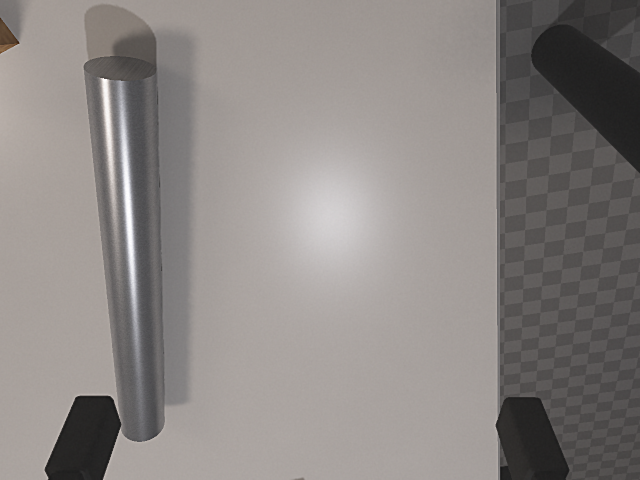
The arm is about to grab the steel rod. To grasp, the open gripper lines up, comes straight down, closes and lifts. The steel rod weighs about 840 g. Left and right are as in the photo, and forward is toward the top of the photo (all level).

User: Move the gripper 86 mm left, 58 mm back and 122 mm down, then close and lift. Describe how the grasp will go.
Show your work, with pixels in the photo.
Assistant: Open fingertips: (40, 276) and (232, 278)
Their height above the table: 8 mm
Way in: clear.
The fingers overlap it by 18 mm from their tips.
Width at the pads: 26 mm
Once gripped, the pads press on it about 5° from head-on.
Weight: about 840 g
Center of mass: (134, 287), 2 mm horizontally from the middle of where it's gripped
The pads can hold that.
Answer: It's held firmly, and lifts cleanly.
